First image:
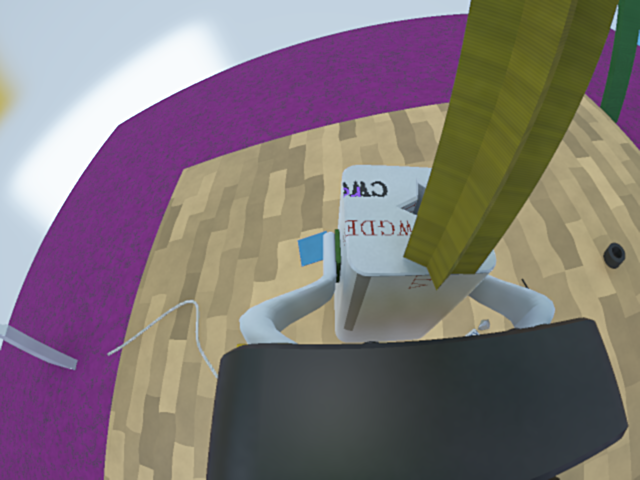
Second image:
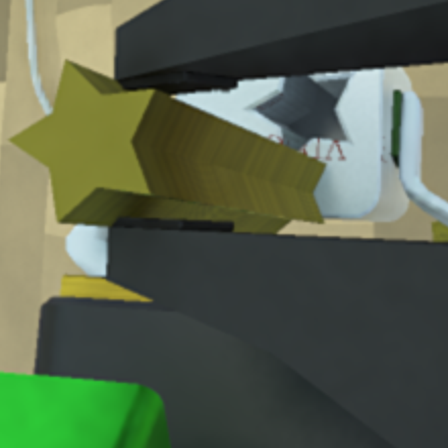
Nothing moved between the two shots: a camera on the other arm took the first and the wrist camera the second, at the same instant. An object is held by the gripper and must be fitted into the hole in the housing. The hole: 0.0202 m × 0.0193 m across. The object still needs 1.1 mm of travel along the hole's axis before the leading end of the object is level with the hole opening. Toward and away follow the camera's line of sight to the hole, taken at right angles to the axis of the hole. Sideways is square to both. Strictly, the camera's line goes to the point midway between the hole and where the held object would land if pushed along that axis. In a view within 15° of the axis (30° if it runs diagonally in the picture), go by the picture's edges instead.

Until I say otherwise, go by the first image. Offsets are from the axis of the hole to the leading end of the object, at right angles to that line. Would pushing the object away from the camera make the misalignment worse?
No
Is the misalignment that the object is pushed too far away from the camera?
No
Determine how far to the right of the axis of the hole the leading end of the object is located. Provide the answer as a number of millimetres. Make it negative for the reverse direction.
7.2
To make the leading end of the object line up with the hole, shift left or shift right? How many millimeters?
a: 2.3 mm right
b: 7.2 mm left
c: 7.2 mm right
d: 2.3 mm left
b
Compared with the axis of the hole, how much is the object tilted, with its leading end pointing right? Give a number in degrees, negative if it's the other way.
3
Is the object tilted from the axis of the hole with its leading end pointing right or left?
right
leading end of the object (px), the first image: (440, 255)
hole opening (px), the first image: (436, 207)
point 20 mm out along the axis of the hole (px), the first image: (459, 153)
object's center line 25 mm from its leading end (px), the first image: (476, 184)
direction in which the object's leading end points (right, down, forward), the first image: [0.04, 0.57, 0.82]
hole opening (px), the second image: (304, 109)
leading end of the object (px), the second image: (285, 192)
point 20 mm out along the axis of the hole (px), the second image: (284, 97)
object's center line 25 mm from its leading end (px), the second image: (252, 184)
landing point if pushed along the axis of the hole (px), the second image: (286, 193)
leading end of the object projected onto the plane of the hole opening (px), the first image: (439, 257)
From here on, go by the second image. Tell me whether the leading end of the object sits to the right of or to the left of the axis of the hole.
left
